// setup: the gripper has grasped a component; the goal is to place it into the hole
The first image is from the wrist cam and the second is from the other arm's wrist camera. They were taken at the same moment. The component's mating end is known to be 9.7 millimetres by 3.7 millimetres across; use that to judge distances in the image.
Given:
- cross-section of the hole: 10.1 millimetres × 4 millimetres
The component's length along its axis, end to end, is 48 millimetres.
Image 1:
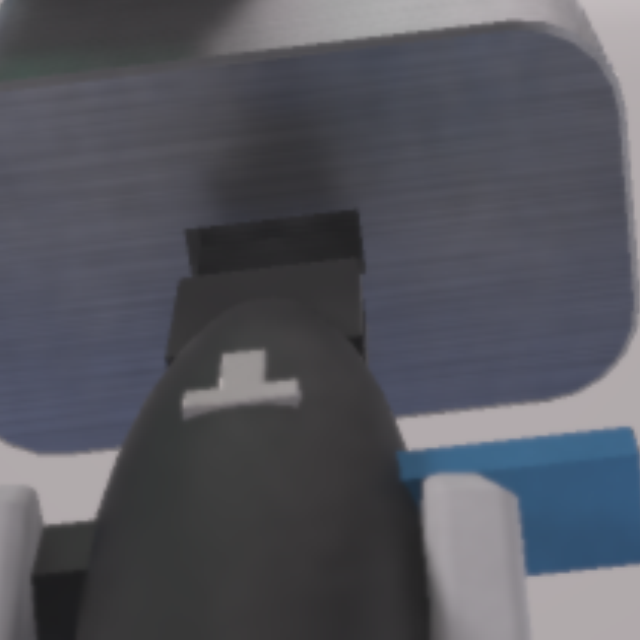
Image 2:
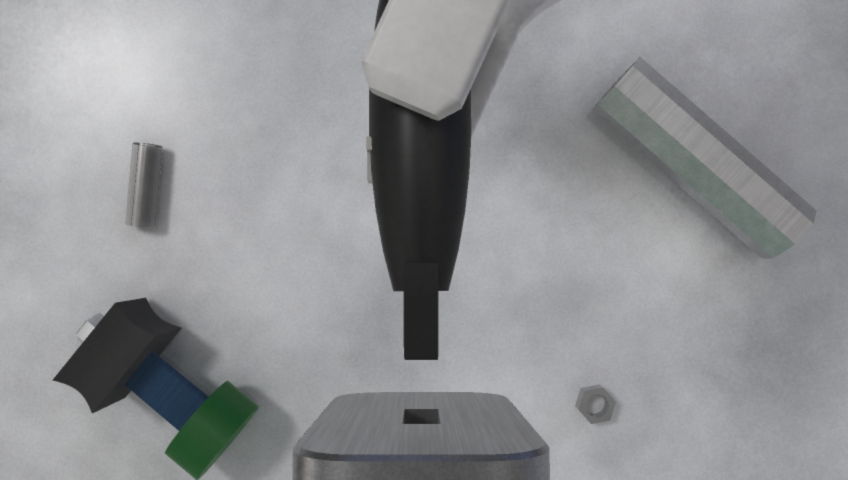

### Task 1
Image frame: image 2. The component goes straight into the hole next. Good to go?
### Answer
Yes. It's lined up and straight, so slide it straight in.
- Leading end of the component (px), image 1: (273, 297)
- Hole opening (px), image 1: (275, 251)
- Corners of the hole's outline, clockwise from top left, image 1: (184, 229), (358, 208), (366, 273), (194, 293)
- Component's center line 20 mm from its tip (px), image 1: (262, 476)
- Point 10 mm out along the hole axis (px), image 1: (271, 322)
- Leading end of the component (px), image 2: (421, 356)
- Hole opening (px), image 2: (421, 416)
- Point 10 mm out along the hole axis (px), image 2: (421, 326)
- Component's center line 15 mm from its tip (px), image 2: (420, 223)
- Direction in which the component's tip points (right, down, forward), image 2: [0.00, 1.00, -0.08]
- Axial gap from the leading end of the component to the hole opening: 6.6 mm
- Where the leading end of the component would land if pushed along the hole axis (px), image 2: (421, 416)
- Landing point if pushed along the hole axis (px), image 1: (275, 251)
